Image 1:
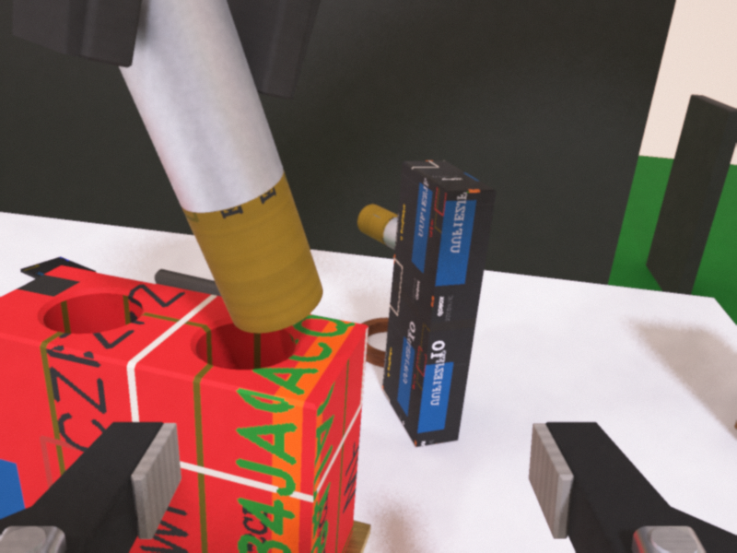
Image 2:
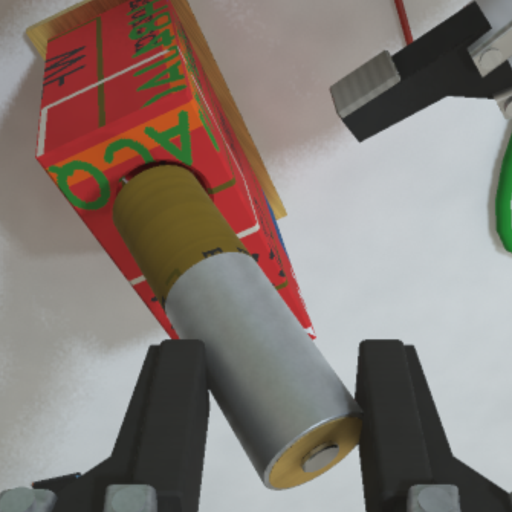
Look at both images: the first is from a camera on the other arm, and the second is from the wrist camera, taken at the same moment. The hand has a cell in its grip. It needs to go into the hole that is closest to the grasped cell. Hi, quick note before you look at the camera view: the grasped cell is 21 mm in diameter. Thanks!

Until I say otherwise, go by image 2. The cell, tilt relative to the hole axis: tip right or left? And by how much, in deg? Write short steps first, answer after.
Tip at (156, 203)
50 mm back along its center line: (262, 367)
If it were straight, that would be at (177, 364)
The difference has a component of 85.5 px right
At about 5.61 px/mm, that's 85.5 / 5.61 = 15.2 mm
Its rear end leans asin(15.2 / 50) = 18° that way, so its tip points left
Final answer: 18 degrees left

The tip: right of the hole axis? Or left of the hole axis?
left

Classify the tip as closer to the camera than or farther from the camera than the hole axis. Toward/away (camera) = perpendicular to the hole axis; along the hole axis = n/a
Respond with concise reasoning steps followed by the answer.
Image 2: tip at (156, 203), hole at (162, 204)
Image 1: tip at (278, 303), hole at (246, 340)
Let g be the gap along the axis, d the offset away from image 2's camera, and s the offset to the right in image 2
s ≈ -1.4 mm
In image 2 it looks -0.4 mm out along the axis: 0.56 g + 0.83 d + 0.01 s = -0.4
In image 1 it looks 7.9 mm out along the axis: 0.87 g + 0.36 d - 0.34 s = 7.9
Solving: g = 12.1 mm, d = -8.6 mm
Final answer: closer

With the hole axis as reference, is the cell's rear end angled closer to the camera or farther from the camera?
farther
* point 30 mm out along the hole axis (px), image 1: (244, 218)
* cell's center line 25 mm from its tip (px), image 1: (239, 204)
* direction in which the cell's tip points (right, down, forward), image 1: [0.23, 0.81, 0.53]
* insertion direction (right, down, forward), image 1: [-0.07, 0.91, 0.40]
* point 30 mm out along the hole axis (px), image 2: (174, 282)
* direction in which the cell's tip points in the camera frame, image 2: [-0.49, -0.68, 0.54]
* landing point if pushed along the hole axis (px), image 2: (152, 174)
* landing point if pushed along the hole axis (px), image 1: (277, 351)

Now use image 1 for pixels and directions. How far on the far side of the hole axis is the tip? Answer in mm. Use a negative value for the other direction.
-5.2

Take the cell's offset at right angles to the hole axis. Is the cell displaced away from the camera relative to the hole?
No

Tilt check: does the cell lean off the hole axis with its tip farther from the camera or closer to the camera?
farther

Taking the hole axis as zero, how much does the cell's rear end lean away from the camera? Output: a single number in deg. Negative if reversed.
-7

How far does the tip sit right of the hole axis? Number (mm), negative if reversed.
7.1

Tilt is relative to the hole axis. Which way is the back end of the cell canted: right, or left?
It's canted left.

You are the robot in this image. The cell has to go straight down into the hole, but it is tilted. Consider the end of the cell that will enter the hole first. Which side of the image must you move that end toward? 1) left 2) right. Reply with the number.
1
